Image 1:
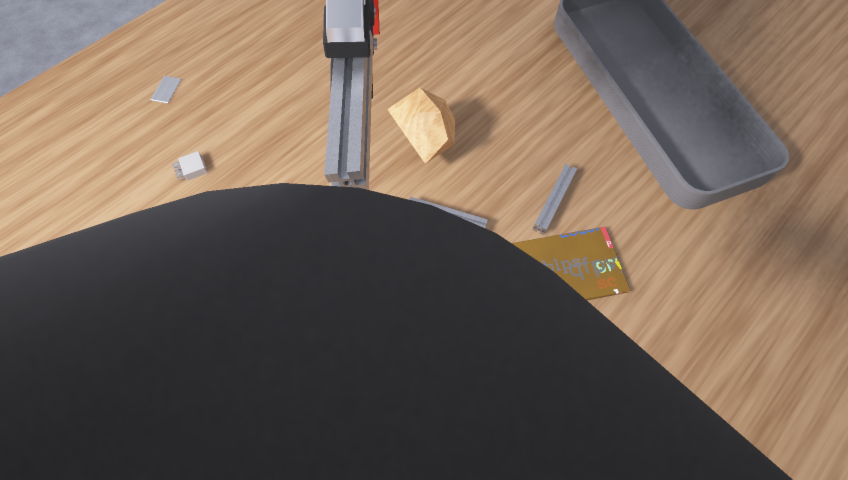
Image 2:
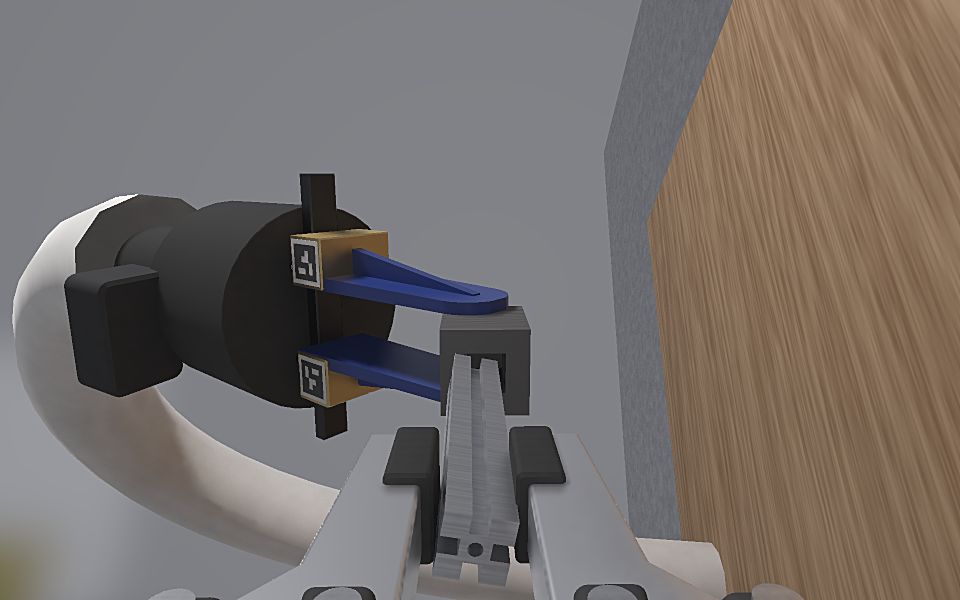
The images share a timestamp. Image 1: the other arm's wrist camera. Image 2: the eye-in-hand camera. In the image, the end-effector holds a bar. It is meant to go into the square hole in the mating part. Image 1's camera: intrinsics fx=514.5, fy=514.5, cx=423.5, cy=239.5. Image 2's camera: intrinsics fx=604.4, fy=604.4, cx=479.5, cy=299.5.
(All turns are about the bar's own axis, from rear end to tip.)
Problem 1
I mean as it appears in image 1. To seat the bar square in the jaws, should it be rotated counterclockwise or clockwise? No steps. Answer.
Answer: Clockwise
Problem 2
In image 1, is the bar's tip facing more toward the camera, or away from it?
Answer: Toward
